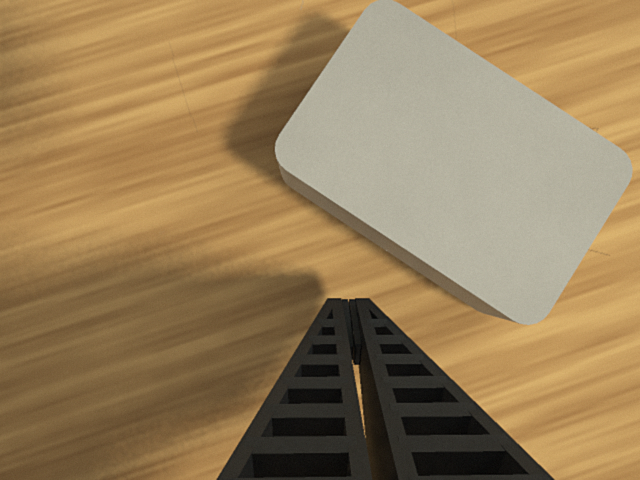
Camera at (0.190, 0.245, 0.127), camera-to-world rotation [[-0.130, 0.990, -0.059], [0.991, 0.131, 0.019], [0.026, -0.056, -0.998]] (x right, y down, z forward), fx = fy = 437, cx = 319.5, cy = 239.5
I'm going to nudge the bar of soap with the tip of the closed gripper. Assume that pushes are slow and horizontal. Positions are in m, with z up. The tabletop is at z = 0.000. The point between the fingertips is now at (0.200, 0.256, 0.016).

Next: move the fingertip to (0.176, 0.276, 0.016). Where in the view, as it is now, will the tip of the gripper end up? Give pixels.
(435, 228)

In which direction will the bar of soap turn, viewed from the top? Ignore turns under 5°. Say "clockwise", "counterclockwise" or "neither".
counterclockwise

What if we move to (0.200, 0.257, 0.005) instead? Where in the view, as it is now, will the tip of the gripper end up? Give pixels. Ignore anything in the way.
(344, 304)

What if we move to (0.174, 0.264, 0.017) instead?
(391, 213)

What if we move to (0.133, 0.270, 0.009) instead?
(424, 72)
